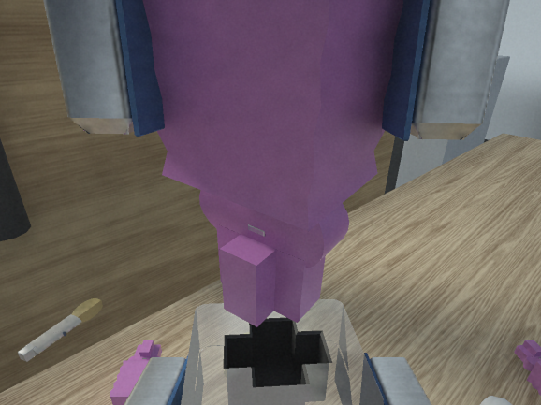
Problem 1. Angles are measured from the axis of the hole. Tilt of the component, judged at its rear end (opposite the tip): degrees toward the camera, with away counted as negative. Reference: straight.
10°
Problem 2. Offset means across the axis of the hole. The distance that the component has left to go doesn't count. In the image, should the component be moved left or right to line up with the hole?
Right
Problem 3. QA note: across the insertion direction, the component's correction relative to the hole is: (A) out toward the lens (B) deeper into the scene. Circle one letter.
A
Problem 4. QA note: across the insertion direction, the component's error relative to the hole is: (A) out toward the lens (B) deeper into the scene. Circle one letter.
B
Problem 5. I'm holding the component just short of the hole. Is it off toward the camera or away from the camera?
It's off away from the camera.
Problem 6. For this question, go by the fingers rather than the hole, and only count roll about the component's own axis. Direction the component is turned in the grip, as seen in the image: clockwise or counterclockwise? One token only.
clockwise
